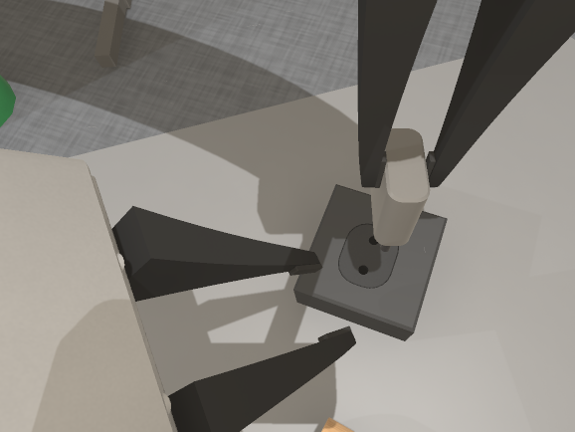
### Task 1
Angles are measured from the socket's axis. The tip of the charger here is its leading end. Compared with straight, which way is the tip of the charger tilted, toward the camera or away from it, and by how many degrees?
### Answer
Toward the camera, 6°
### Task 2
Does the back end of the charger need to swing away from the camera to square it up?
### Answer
No
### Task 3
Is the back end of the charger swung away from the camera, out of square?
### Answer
Yes
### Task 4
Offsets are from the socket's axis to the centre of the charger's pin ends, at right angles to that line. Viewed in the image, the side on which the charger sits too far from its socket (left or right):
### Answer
Right
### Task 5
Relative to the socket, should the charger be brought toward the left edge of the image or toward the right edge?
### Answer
It should be brought toward the left edge.
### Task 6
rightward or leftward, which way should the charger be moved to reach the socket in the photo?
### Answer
leftward
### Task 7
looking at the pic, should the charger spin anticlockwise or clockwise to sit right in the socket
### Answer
clockwise
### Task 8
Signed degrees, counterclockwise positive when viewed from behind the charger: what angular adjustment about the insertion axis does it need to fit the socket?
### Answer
-21
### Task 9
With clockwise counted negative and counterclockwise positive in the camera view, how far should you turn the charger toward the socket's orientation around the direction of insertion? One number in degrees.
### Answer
-21°
